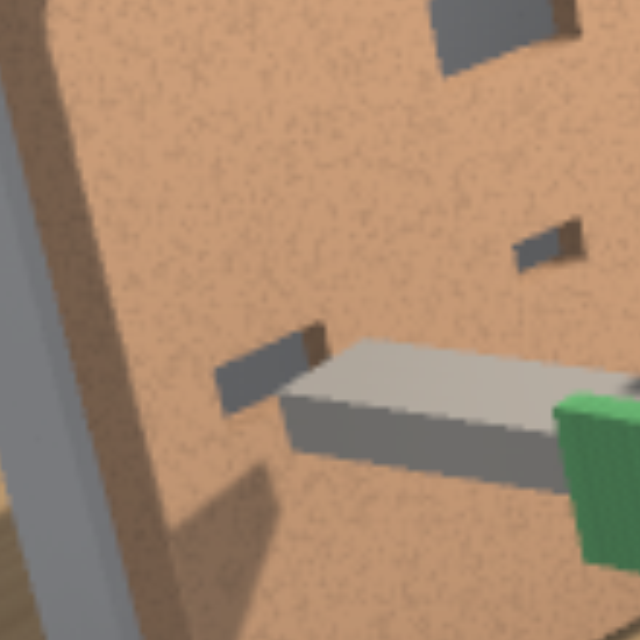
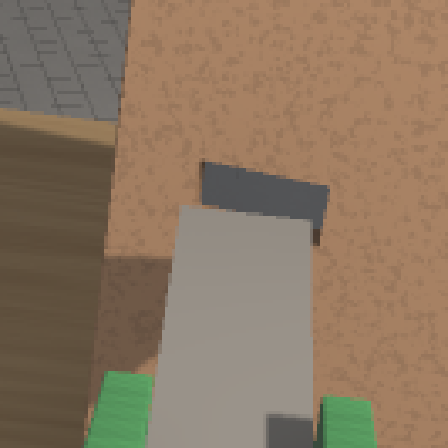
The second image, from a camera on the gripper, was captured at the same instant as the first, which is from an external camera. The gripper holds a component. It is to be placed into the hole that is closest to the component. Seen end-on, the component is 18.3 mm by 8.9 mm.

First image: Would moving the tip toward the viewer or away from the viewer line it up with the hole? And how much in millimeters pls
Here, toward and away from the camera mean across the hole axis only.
0 mm
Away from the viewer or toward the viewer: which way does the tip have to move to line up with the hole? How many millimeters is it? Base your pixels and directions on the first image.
0 mm
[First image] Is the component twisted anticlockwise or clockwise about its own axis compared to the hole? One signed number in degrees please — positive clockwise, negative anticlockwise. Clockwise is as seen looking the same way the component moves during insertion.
-2
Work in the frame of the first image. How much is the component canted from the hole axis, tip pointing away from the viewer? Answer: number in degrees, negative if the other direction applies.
-8
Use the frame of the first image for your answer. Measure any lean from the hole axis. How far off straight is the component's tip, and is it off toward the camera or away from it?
8°, toward the camera
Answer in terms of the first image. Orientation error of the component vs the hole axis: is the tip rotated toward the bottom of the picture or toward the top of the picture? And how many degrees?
down, 4°
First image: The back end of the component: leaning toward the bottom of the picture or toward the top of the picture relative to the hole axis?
up
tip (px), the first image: (327, 394)
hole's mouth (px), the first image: (275, 377)
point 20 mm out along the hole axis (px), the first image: (367, 400)
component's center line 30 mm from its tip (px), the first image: (496, 418)
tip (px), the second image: (242, 240)
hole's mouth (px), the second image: (259, 203)
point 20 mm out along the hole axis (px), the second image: (233, 265)
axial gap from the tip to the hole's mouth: 12 mm
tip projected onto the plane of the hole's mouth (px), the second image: (257, 205)
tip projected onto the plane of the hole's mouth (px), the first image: (274, 380)
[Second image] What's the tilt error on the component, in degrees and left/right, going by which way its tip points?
9° left
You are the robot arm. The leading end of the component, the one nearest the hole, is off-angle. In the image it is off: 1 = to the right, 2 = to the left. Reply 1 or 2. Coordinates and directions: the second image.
2
